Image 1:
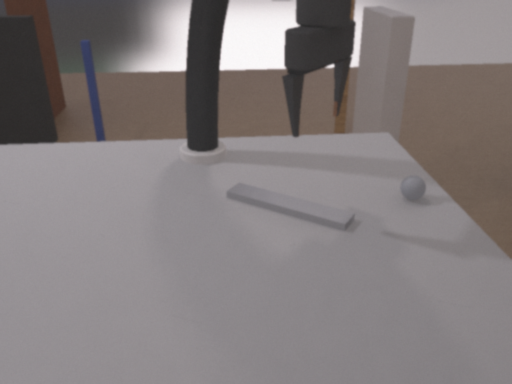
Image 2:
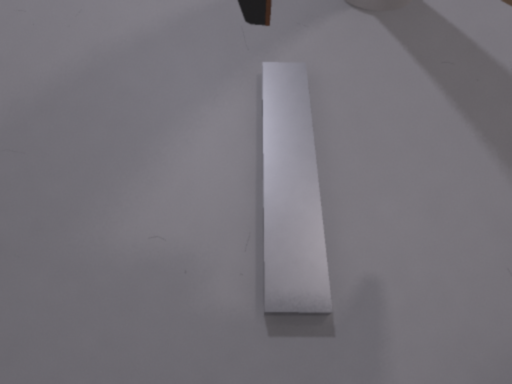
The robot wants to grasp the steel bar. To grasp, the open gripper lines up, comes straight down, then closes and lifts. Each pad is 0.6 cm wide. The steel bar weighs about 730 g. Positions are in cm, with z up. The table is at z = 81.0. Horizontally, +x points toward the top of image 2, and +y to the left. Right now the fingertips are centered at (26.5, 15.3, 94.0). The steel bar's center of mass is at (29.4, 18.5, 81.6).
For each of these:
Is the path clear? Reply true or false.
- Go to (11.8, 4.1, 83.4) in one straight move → true
